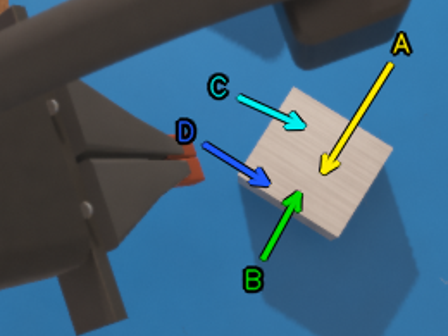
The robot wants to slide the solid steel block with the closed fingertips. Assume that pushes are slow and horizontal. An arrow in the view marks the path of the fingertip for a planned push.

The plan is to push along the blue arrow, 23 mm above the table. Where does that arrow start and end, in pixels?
From (205, 144) to (266, 183)

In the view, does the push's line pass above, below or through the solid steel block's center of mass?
Below it

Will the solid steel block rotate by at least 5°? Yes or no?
Yes
